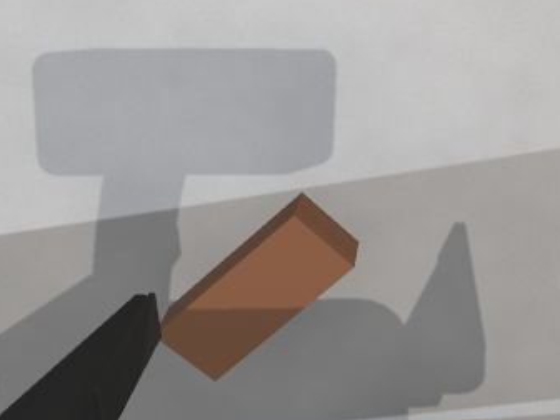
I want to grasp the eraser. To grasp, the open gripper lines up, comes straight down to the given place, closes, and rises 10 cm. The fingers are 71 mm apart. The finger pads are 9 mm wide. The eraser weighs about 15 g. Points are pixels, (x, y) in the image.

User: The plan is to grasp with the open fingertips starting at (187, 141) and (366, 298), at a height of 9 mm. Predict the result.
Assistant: It's held firmly, and lifts cleanly.
